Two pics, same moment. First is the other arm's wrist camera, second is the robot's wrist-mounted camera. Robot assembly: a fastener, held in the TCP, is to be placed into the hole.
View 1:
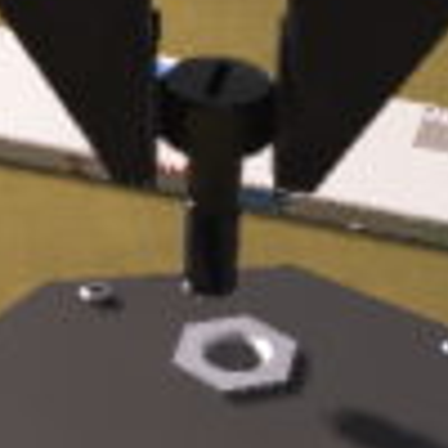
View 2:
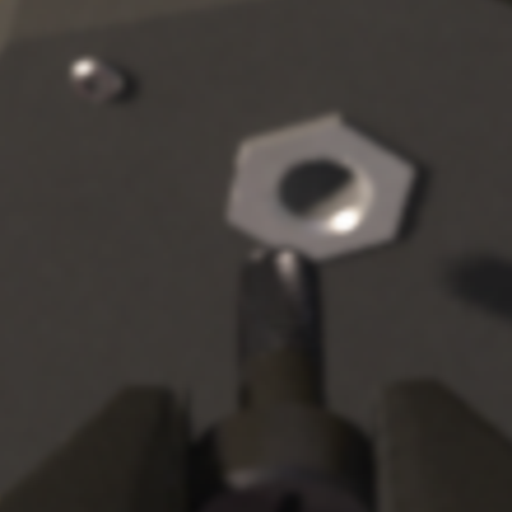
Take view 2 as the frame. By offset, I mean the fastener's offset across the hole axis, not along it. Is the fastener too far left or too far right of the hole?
left
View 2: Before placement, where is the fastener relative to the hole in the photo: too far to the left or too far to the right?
It's too far to the left.
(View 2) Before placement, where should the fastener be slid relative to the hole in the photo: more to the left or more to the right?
It should be slid more to the right.
